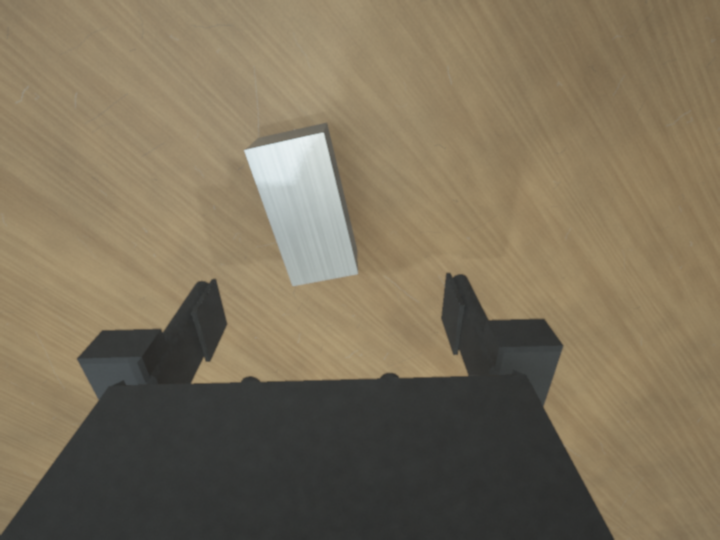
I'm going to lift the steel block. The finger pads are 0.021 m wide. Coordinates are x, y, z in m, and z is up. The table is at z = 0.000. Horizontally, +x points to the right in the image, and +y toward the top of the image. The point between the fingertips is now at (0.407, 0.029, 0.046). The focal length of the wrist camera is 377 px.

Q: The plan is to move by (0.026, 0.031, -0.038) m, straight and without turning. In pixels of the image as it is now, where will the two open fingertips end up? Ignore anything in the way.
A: (296, 192) and (493, 187)

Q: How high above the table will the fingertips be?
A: 0.009 m

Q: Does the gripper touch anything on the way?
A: Yes

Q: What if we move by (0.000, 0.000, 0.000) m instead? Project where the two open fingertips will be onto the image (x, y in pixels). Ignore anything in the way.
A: (222, 302) and (443, 296)

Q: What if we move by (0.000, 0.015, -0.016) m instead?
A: (227, 248) and (439, 243)

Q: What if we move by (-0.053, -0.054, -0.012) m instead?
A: (139, 380) and (316, 375)

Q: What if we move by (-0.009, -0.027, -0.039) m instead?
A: (238, 302) and (404, 298)

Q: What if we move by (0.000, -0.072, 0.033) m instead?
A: (231, 494) and (440, 488)

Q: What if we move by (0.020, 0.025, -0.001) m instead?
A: (266, 240) and (505, 234)
